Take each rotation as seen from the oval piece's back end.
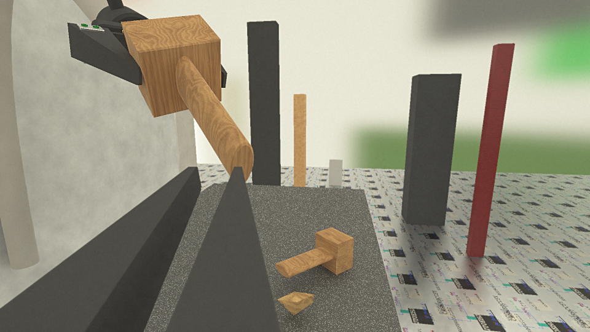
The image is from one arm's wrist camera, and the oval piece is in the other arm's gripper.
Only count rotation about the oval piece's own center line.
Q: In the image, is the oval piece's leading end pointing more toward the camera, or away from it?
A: toward

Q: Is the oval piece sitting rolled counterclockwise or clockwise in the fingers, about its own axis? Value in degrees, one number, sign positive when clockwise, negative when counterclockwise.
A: 16
